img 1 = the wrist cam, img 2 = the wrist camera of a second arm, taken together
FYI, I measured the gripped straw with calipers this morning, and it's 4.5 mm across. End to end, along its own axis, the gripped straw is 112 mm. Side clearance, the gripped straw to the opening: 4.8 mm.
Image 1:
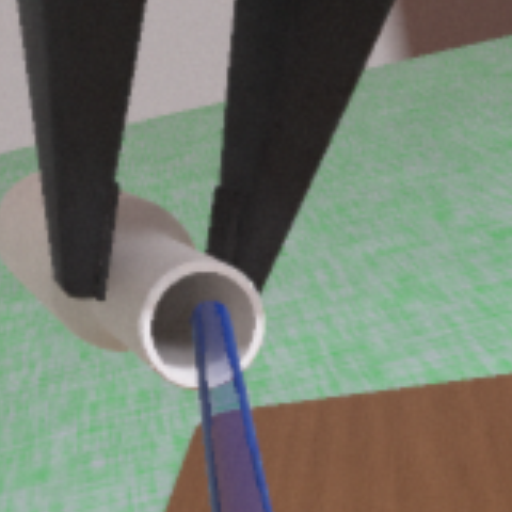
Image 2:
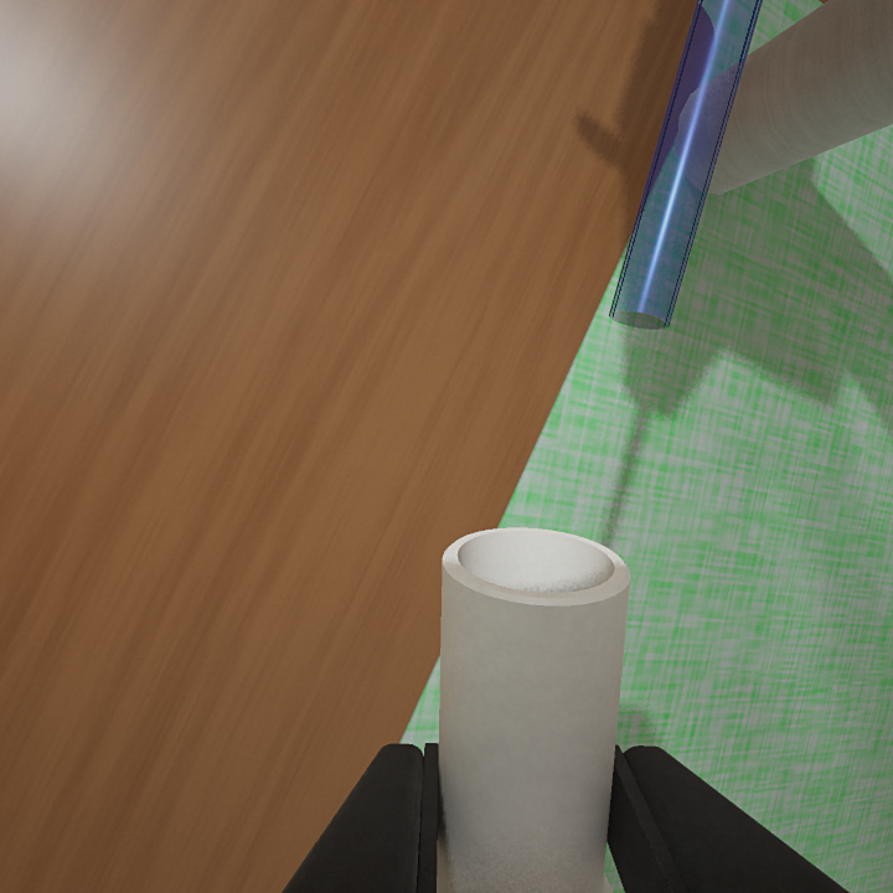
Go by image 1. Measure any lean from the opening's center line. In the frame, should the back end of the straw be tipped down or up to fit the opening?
up
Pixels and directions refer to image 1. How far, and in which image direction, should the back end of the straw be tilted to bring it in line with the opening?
14.6° to the right
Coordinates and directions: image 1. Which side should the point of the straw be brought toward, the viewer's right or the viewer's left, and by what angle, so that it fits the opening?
The viewer's left, 14.6°
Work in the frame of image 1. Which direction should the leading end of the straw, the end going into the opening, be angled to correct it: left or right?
left
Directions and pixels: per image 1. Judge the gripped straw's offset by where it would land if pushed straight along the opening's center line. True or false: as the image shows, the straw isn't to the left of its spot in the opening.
False
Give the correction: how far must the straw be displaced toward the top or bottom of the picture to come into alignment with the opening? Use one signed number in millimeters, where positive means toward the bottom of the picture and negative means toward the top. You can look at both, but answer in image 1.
+5.0 mm
